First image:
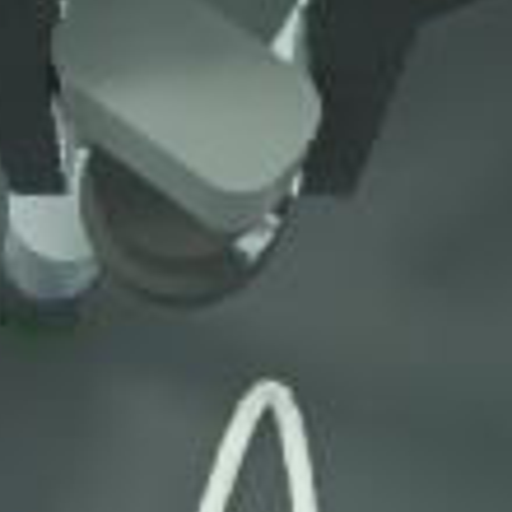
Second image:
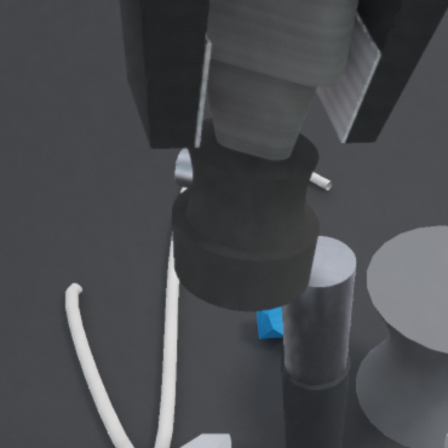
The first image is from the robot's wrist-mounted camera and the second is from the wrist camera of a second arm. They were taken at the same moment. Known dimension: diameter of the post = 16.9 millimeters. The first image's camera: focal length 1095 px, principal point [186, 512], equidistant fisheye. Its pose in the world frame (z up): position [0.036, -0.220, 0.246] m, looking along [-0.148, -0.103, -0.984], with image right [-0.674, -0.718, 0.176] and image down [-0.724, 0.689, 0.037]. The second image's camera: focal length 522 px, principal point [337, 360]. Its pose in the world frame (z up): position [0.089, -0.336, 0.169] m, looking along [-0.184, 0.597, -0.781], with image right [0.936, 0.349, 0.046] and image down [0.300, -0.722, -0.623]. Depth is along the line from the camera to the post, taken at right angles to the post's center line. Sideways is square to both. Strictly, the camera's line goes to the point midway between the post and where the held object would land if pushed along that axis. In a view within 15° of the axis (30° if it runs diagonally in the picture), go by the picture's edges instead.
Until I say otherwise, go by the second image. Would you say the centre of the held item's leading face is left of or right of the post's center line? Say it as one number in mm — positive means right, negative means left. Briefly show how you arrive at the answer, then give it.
Lower end at [243, 267], post at [317, 260]
Gap along the axis ≈ 2.5 mm
Pushed straight on, it lands at [244, 276]
Its miss has a component of 73.6 px left
Scale that way ≈ 4.67 px/mm
Offset = 73.6 / 4.67 = 15.8 mm
Answer: -15.8
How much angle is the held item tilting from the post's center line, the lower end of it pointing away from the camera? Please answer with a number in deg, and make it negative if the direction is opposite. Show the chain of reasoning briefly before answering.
If it were straight, the held item would be seen about 49° from end-on
It's seen about 53° from end-on
Its rear end leans 53 - 49 = 4° farther from the camera, so its lower end points closer to the camera
Answer: -4
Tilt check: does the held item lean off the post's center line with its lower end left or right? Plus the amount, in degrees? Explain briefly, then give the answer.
Lower end at [243, 267]
30 mm back along its center line: [255, 122]
If it were straight, that would be at [226, 126]
The difference has a component of 29.2 px right
At about 6.16 px/mm, that's 29.2 / 6.16 = 4.7 mm
Its rear end leans asin(4.7 / 30) = 9° that way, so its lower end points left
Answer: Left, 9°
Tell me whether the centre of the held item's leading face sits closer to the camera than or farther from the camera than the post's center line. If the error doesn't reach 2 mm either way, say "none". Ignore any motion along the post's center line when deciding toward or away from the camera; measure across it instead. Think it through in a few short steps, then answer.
The second image: lower end at [243, 267], post at [317, 260]
The first image: lower end at [183, 213], post at [67, 203]
Let g be the gap along the axis, d the offset away from the second image's camera, and s the offset to the right in the second image
s ≈ -15.8 mm
In the second image it looks -1.8 mm out along the axis: 0.76 g + 0.65 d + 0.06 s = -1.8
In the first image it looks 3.3 mm out along the axis: 0.25 g - 0.96 d + 0.09 s = 3.3
Solving: g = 2.5 mm, d = -4.3 mm
Answer: Closer
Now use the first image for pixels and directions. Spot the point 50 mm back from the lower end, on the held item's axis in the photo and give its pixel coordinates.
[184, 99]
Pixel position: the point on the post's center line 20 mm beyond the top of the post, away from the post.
[79, 165]
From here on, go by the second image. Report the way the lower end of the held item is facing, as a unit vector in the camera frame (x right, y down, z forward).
[-0.20, 0.67, 0.71]
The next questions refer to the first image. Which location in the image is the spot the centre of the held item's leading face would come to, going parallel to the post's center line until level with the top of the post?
[180, 217]
